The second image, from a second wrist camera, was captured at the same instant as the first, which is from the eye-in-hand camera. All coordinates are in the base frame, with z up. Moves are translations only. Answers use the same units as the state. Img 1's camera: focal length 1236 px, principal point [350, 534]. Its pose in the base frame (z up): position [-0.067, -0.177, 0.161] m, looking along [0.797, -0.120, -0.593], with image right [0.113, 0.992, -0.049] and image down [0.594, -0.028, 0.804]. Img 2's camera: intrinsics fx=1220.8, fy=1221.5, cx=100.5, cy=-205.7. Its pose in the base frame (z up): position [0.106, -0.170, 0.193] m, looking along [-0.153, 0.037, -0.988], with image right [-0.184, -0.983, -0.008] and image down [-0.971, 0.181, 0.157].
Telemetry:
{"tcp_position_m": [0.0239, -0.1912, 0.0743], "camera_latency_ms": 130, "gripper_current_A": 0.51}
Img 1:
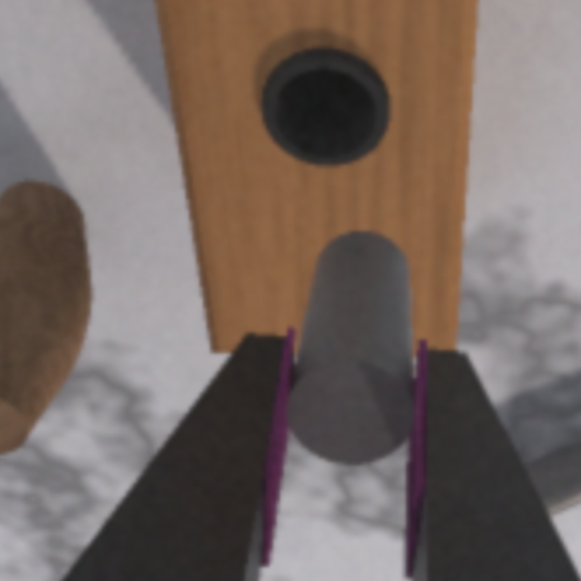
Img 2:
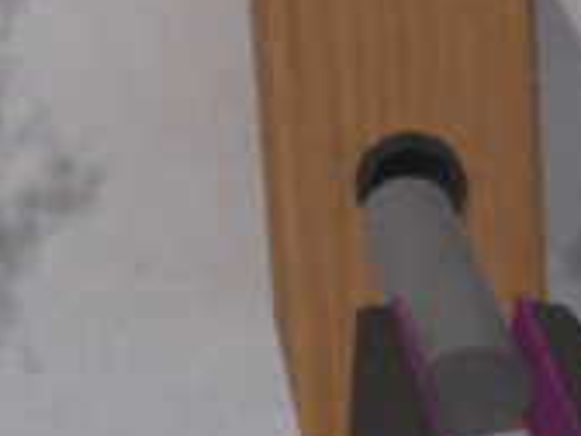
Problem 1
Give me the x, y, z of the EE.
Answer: [0.0239, -0.1912, 0.0743]
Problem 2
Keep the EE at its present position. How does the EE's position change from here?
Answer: [0.0000, 0.0000, 0.0000]
